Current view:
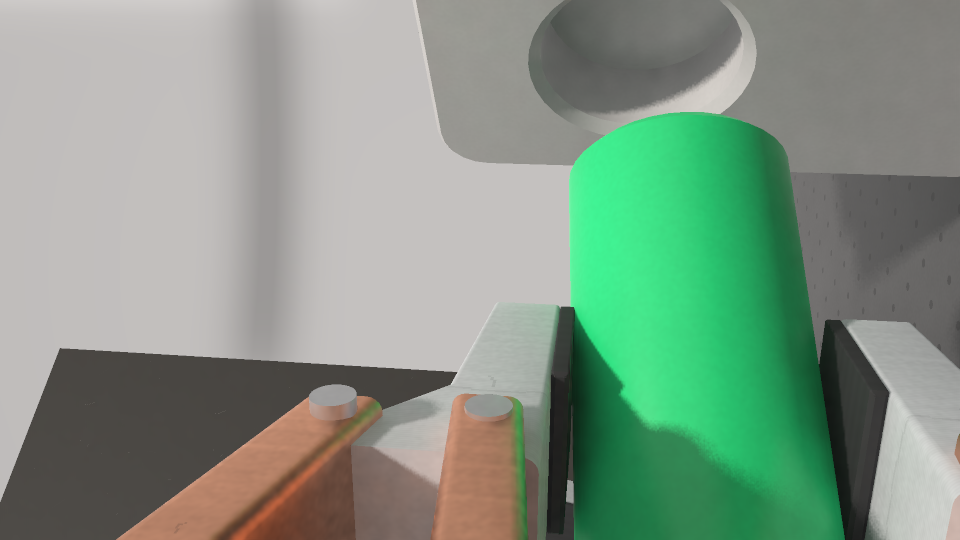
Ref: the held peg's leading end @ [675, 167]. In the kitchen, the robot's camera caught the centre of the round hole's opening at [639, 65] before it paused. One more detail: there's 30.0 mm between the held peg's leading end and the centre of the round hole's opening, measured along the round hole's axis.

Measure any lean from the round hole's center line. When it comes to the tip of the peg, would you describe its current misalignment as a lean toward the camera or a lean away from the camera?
Toward
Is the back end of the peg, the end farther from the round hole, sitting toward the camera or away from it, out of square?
Away from it
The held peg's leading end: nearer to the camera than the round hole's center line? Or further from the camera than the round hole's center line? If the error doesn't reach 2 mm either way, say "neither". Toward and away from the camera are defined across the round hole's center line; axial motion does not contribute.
nearer
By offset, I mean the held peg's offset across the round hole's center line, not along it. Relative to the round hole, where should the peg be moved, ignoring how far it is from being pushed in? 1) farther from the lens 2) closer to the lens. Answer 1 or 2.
1
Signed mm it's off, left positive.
-5.6 mm
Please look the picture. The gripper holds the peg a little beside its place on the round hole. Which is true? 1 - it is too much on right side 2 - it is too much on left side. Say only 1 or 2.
1
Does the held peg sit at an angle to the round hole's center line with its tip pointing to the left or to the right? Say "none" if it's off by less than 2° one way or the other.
left
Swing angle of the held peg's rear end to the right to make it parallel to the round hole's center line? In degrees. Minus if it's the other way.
-3
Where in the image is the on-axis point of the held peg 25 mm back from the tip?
[688, 326]
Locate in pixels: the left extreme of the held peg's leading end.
[582, 174]
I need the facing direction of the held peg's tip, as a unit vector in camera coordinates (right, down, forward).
[0.03, -0.90, 0.44]
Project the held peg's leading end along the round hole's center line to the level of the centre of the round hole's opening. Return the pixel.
[673, 22]
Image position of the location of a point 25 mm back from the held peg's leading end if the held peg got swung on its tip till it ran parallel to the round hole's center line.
[677, 318]
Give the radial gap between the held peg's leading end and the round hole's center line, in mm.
11.0
